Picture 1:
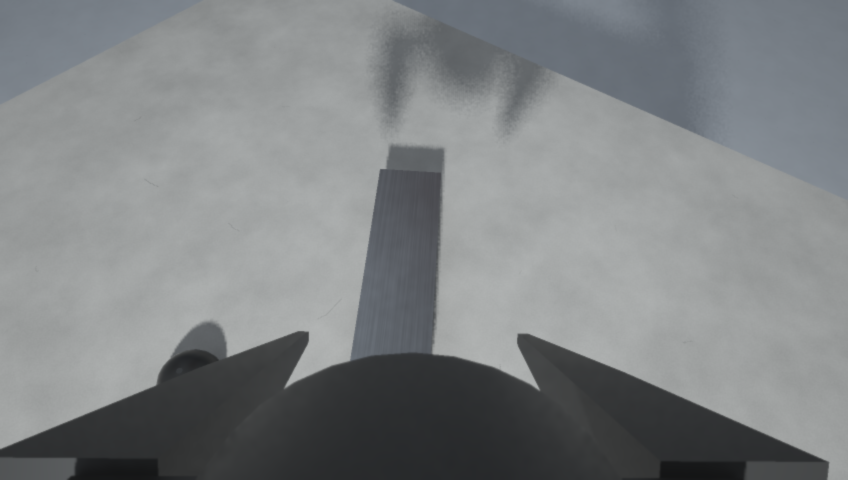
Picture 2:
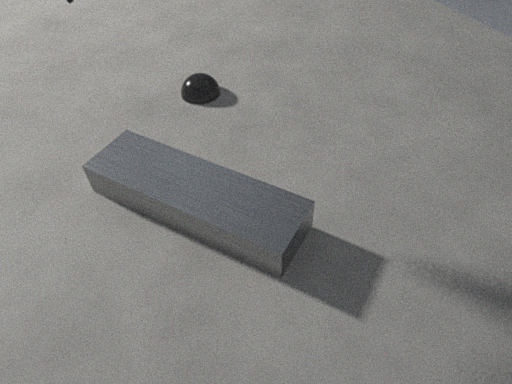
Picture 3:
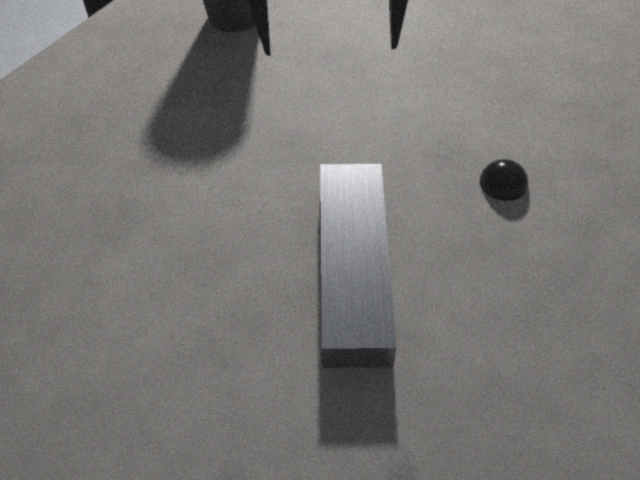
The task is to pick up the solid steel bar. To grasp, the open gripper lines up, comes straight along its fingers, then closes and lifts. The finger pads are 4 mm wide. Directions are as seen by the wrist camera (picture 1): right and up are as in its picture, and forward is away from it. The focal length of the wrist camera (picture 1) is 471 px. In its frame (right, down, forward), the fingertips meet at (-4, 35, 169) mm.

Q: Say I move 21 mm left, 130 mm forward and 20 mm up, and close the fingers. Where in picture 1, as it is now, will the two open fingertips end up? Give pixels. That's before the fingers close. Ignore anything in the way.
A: (325, 263) and (443, 264)

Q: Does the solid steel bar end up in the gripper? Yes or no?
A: Yes

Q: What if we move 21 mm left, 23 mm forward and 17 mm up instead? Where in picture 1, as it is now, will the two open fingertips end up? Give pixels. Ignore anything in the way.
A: (271, 284) and (455, 286)

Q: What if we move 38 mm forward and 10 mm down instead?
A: (330, 341) and (500, 342)

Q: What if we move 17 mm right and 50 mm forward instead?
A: (372, 314) and (533, 316)

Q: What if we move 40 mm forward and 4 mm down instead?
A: (331, 326) and (499, 328)

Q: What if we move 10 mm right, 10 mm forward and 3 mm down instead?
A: (341, 338) and (538, 340)

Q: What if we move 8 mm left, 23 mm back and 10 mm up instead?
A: (263, 320) and (504, 322)

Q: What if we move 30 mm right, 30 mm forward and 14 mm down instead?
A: (396, 354) and (573, 356)

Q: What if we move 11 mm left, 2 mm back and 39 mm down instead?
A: (275, 447) and (486, 449)
